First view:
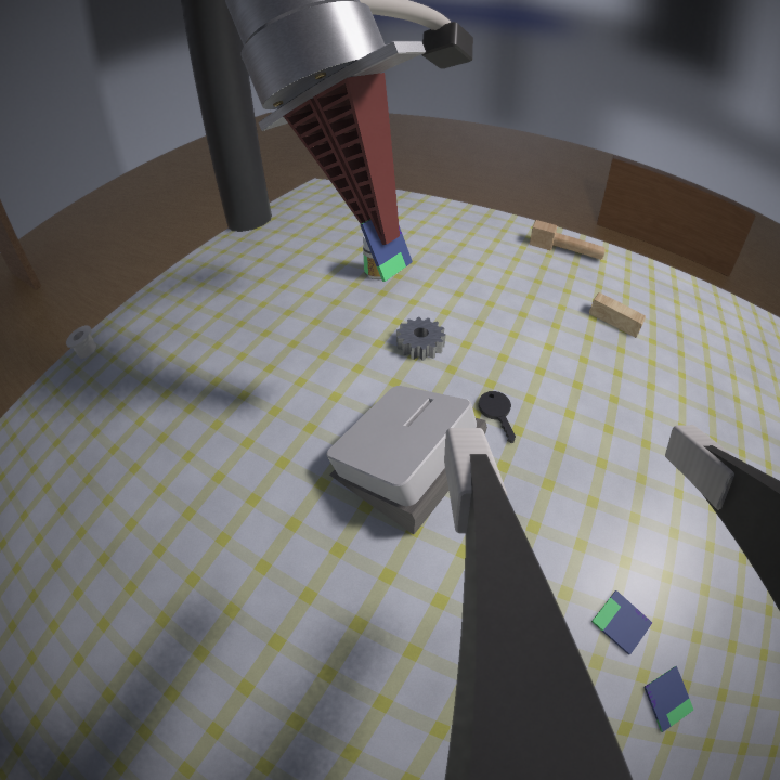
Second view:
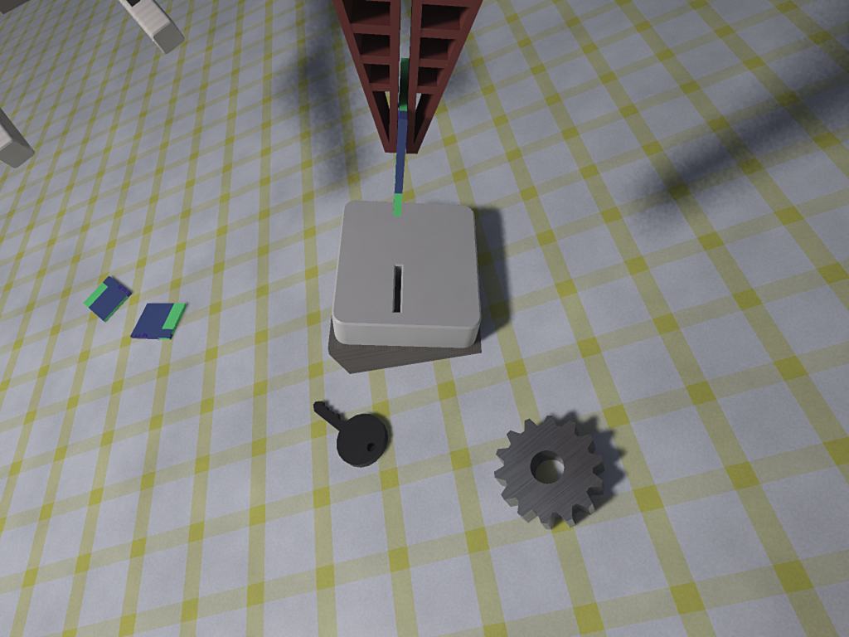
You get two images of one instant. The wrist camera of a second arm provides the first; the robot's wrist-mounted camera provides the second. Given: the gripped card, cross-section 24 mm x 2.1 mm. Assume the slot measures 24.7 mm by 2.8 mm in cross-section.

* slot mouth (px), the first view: [418, 412]
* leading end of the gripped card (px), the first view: [398, 271]
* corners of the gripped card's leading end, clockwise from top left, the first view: [382, 281], [409, 262], [412, 262], [385, 281]
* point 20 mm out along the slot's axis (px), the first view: [408, 385]
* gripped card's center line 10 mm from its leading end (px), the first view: [391, 254]
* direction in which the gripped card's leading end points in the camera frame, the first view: [0.34, 0.79, 0.51]
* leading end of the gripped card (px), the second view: [398, 185]
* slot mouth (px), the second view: [398, 287]
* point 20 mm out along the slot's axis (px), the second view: [399, 259]
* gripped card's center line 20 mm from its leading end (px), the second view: [401, 128]
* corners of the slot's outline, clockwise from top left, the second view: [395, 265], [401, 265], [400, 311], [393, 311]
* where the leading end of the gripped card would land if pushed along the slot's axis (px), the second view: [393, 328]
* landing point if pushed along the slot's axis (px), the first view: [439, 391]
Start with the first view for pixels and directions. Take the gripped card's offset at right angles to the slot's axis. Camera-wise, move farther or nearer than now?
Nearer
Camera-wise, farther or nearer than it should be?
Farther
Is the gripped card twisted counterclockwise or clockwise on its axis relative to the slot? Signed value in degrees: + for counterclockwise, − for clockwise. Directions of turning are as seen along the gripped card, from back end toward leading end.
0
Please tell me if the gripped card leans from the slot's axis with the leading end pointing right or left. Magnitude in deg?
1 deg right
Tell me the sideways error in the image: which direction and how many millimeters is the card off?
Right, 16 mm
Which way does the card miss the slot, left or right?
right
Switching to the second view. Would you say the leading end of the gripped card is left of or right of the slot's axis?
left
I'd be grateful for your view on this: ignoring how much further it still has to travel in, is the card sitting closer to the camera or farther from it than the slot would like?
closer
